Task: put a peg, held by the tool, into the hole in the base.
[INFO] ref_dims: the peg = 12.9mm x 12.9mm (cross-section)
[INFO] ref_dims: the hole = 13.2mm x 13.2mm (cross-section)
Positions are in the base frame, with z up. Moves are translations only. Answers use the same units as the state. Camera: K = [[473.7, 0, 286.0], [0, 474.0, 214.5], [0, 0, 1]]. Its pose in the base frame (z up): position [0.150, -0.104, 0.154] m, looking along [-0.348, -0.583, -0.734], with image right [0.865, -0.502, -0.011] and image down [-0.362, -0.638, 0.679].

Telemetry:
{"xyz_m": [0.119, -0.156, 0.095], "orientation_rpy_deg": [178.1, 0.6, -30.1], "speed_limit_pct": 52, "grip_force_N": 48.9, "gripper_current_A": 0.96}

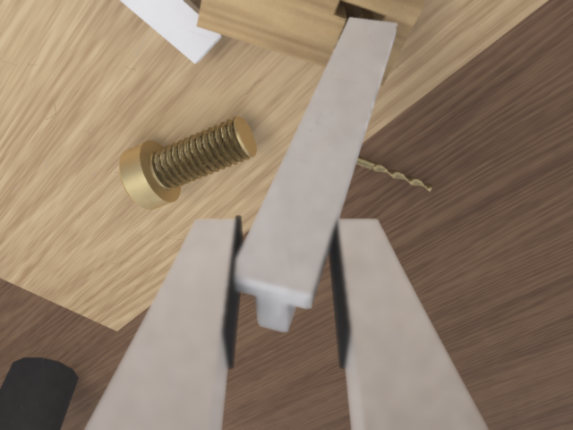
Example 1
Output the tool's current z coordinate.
0.095 m
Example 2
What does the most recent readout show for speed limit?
52%
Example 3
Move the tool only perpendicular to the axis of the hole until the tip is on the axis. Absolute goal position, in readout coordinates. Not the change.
[0.116, -0.152, 0.095]
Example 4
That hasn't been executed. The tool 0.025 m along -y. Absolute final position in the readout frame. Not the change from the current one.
[0.119, -0.181, 0.095]
